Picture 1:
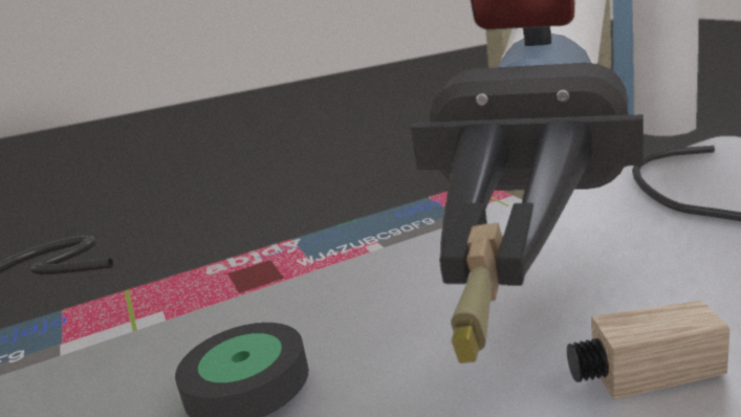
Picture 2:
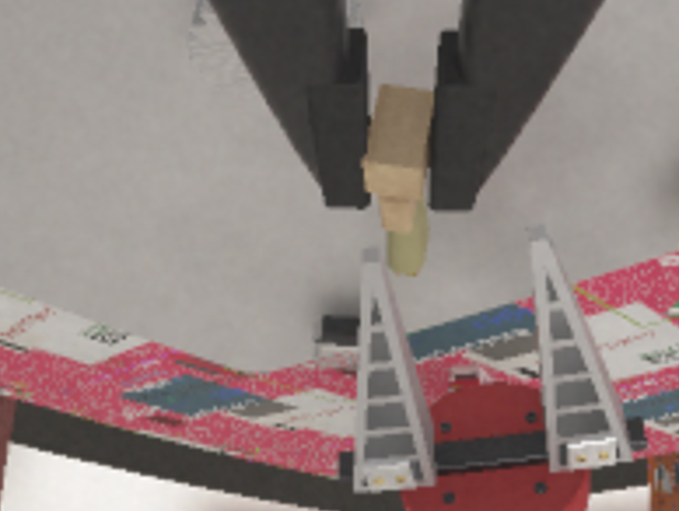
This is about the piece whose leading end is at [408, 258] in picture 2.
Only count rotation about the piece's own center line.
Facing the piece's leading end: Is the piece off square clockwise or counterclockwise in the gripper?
counterclockwise

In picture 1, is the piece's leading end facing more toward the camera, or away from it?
toward
